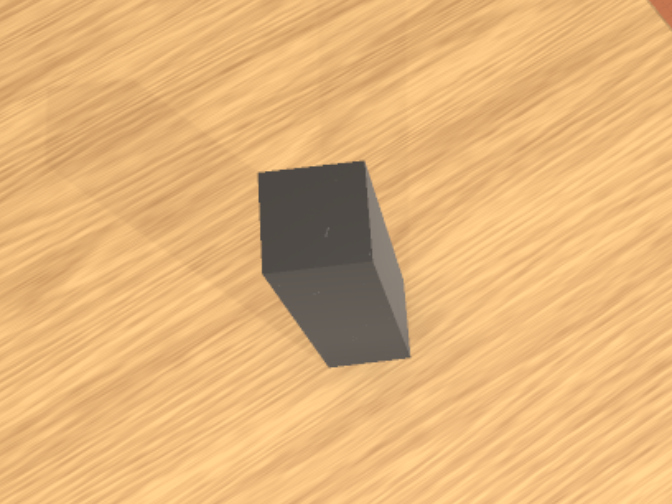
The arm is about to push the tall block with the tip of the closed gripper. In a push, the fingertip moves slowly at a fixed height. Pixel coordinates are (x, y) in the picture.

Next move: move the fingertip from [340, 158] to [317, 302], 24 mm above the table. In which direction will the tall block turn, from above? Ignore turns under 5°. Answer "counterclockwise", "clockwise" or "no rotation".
counterclockwise
